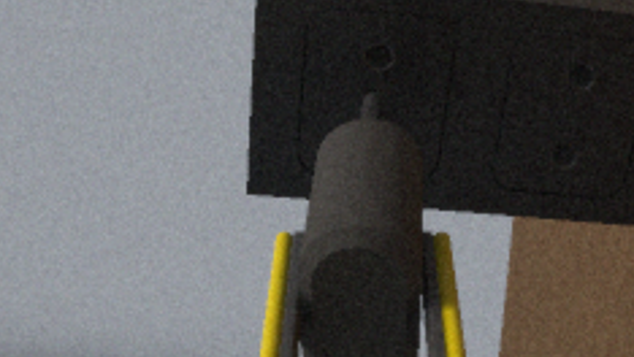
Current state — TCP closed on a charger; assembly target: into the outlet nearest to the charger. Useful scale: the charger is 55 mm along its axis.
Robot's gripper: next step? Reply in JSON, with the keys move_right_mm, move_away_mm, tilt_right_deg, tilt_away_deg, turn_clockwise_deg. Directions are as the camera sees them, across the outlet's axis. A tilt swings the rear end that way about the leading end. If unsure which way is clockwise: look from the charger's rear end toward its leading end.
{"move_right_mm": 0.3, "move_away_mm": -4.0, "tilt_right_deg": 3, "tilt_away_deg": -4, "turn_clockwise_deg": 5}
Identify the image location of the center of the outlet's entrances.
(374, 98)
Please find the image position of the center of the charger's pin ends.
(374, 142)
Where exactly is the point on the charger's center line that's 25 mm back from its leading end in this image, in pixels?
(368, 214)
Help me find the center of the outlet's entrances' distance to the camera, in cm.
20.2 cm
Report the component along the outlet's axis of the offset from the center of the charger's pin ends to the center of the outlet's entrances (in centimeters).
1.3
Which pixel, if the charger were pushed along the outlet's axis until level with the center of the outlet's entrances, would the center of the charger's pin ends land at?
(373, 115)
